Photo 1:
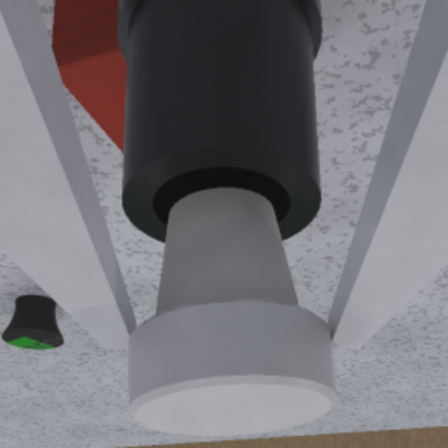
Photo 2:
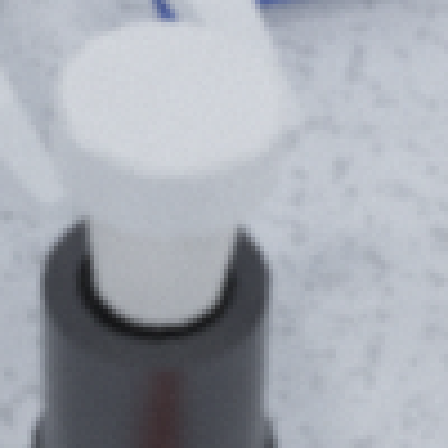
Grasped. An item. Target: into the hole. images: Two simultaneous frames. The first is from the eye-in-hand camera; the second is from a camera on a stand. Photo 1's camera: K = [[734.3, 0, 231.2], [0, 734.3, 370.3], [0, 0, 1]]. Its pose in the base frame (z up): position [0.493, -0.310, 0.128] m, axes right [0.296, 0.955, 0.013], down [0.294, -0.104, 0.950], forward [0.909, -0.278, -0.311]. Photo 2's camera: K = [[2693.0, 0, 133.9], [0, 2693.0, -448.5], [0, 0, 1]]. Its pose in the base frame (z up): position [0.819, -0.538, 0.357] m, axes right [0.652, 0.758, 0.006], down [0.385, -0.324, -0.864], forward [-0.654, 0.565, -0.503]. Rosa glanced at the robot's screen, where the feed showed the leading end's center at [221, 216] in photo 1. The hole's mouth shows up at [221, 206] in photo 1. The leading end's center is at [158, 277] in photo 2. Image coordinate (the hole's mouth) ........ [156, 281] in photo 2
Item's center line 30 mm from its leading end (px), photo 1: [231, 379]
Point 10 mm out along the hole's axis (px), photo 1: [222, 258]
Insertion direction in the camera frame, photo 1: [-0.01, -0.95, 0.31]
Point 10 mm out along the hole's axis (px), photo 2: [156, 231]
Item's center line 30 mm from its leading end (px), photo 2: [169, 122]
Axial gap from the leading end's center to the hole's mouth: 1.5 mm
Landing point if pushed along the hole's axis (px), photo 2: [158, 285]
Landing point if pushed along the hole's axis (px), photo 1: [221, 209]
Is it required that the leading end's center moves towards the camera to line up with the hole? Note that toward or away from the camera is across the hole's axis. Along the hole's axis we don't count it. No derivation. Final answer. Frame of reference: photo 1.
Yes
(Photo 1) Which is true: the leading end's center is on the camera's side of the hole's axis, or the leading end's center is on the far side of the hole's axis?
Far side
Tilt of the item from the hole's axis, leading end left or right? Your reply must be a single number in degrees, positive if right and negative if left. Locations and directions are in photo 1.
-3
